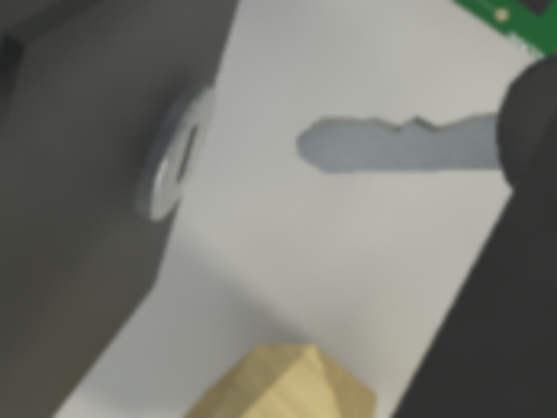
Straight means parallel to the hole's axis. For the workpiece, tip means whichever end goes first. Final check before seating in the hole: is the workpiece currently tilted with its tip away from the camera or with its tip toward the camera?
It is tilted with its tip 15° away from the camera.
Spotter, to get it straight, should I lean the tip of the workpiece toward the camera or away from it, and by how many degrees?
Toward the camera, 15°
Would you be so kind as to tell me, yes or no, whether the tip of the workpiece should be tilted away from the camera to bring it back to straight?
No
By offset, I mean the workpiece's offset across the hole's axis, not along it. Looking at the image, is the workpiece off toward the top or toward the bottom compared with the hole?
It's off toward the top of the image.
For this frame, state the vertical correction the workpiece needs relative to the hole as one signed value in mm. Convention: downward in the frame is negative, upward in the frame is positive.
-4.9 mm
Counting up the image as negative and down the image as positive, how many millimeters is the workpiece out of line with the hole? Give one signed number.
-4.9 mm
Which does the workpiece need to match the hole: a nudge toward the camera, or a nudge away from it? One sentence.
It needs a nudge toward the camera.
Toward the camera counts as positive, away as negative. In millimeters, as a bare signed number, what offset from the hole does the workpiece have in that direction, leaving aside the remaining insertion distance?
-5.1
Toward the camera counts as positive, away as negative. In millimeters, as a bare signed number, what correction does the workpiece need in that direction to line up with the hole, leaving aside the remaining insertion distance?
5.1
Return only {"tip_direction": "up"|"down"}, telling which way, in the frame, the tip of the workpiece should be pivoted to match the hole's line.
{"tip_direction": "up"}
